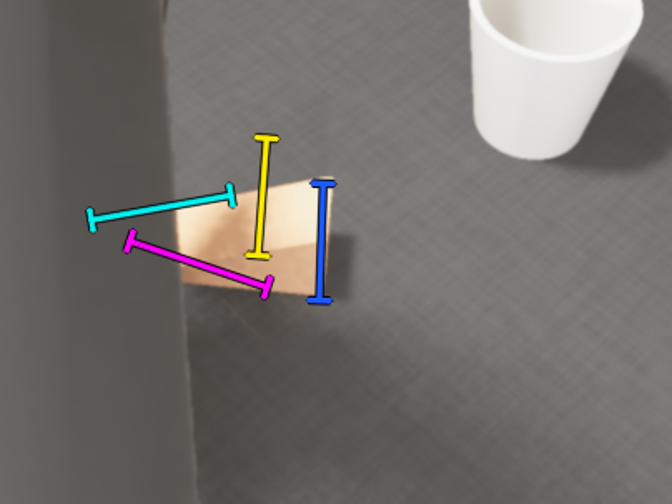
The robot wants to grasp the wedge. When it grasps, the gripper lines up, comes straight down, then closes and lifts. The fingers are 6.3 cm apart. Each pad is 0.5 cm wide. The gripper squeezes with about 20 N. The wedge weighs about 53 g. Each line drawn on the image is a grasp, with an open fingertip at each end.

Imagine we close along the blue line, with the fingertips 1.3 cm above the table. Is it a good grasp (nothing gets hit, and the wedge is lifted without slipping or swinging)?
Yes
